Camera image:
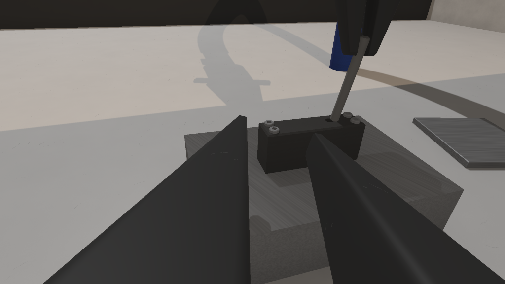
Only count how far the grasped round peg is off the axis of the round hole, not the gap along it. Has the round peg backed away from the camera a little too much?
No

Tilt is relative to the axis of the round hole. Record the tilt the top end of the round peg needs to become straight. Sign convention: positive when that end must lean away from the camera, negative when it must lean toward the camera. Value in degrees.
8°

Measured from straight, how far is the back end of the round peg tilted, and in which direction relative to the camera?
8°, toward the camera

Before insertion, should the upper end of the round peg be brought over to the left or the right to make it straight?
left

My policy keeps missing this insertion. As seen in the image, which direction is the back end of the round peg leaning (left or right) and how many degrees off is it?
Right, 8 degrees

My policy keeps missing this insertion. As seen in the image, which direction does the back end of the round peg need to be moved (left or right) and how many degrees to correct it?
Left, 8 degrees

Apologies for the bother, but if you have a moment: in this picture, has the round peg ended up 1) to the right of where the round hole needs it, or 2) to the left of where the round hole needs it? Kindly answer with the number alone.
1

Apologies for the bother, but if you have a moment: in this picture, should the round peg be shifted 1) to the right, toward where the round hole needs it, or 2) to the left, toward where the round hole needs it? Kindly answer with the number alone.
2

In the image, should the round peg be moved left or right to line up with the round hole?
Left
